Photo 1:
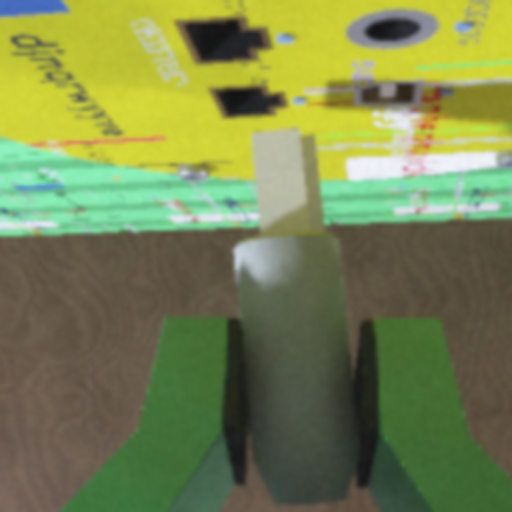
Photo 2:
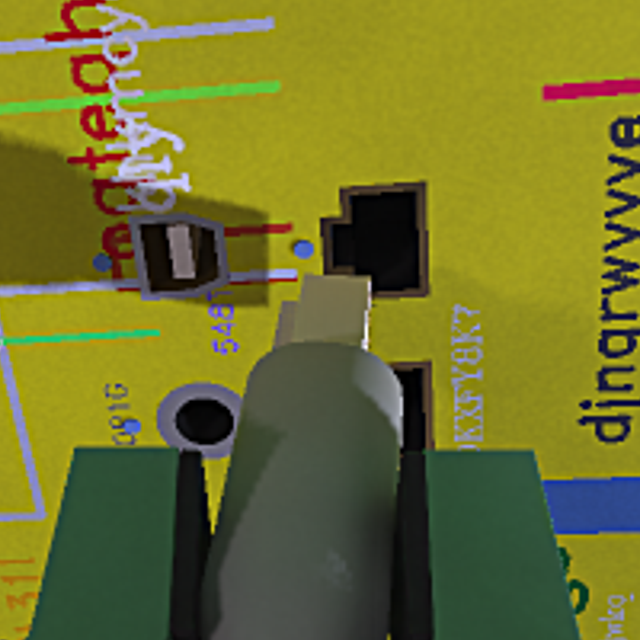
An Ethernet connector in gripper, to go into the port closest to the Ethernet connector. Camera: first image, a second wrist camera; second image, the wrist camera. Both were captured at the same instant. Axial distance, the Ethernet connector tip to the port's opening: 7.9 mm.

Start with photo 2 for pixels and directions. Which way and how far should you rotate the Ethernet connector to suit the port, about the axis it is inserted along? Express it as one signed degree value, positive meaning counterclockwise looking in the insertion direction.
+4°

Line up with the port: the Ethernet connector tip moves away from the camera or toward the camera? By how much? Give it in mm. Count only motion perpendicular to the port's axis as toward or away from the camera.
4 mm toward

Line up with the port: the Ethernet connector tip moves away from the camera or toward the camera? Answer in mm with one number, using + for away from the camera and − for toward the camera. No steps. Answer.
-4

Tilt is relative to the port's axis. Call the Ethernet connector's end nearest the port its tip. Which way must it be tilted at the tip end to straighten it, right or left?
left

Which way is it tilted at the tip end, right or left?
right

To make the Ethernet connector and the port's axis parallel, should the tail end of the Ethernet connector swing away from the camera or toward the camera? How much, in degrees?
0°
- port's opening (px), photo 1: (243, 102)
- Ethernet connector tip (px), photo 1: (276, 142)
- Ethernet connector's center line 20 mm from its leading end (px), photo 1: (289, 279)
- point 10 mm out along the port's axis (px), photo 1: (243, 166)
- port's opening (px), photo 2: (385, 242)
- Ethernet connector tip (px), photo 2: (336, 322)
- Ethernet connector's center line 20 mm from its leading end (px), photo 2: (319, 446)
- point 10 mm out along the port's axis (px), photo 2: (389, 294)
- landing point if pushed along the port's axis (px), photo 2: (336, 281)
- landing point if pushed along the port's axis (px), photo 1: (275, 89)

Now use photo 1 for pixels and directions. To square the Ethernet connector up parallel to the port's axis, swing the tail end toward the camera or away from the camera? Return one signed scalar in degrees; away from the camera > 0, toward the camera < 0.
1
